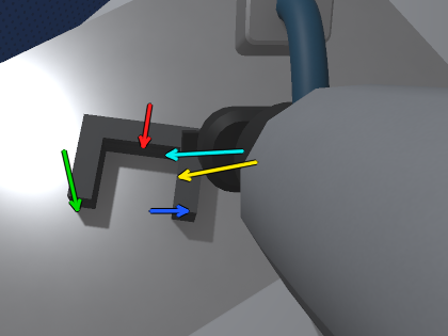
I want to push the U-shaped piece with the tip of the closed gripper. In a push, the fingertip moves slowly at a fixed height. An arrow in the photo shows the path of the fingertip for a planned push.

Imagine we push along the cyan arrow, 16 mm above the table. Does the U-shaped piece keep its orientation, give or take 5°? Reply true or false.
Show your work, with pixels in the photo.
The push goes from [242, 151] to [167, 155].
In the photo, it goes mostly left.
The center of mass is at [140, 159].
The push's line passes through the center of mass.
Pushing left, through the center of mass, slides it with almost no turn.
Answer: true
